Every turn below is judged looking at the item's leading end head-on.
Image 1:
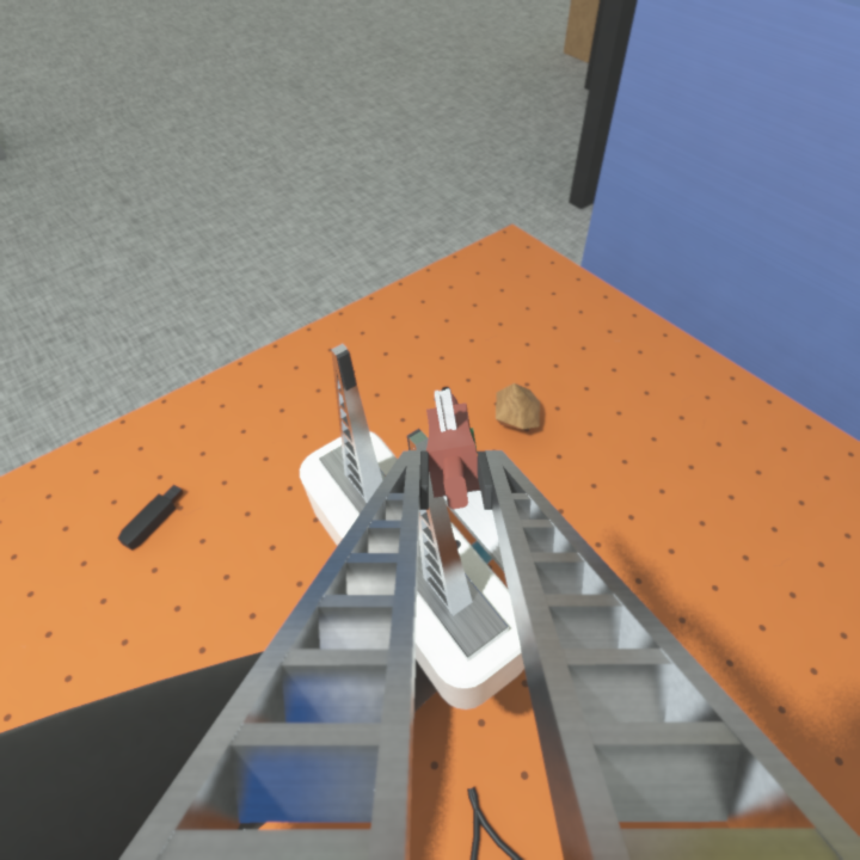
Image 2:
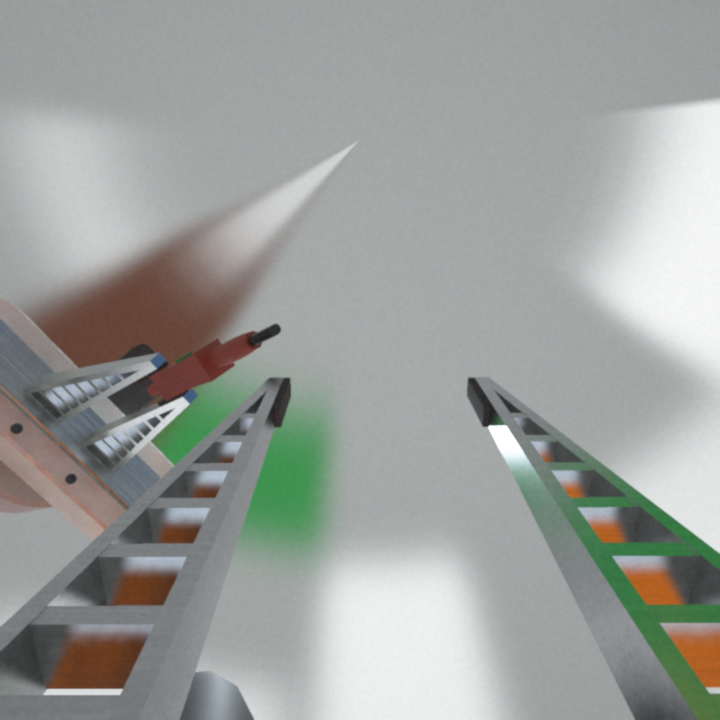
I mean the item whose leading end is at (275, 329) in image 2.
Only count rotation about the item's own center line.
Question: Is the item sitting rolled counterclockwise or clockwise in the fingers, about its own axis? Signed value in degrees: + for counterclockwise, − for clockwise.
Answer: -10

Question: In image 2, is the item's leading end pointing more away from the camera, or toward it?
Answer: Toward
